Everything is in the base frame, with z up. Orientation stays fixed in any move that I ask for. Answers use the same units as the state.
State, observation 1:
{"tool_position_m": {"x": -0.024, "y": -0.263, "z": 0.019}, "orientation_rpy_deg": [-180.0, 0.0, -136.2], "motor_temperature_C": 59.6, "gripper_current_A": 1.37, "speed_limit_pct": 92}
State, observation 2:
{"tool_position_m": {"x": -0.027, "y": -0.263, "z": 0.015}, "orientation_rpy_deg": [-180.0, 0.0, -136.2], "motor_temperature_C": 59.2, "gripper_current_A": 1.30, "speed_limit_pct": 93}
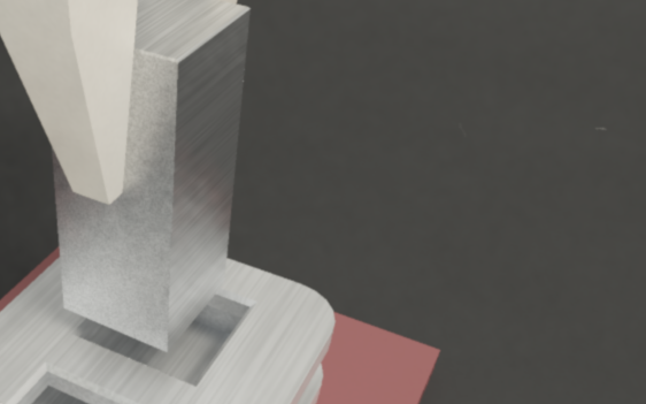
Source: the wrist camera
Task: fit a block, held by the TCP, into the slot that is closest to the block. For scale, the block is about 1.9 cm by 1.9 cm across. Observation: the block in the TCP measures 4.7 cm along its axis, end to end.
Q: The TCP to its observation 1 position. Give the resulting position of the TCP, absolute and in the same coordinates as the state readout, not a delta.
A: {"x": -0.024, "y": -0.263, "z": 0.019}

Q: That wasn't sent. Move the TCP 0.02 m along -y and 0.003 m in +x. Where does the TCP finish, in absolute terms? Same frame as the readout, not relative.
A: {"x": -0.024, "y": -0.283, "z": 0.015}
